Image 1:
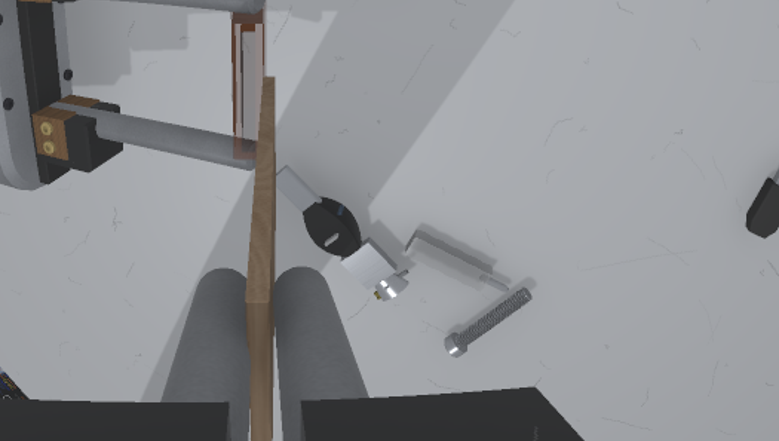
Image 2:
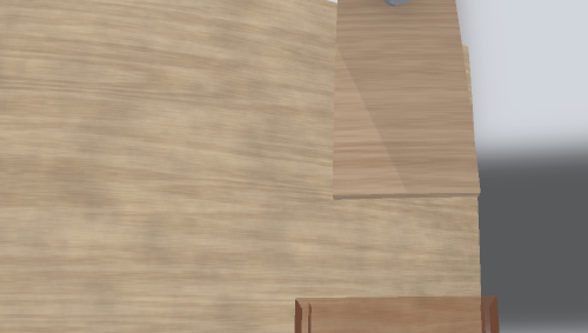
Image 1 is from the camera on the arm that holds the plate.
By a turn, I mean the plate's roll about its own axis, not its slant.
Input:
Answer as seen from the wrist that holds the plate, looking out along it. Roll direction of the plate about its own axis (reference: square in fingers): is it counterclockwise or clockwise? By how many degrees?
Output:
0°
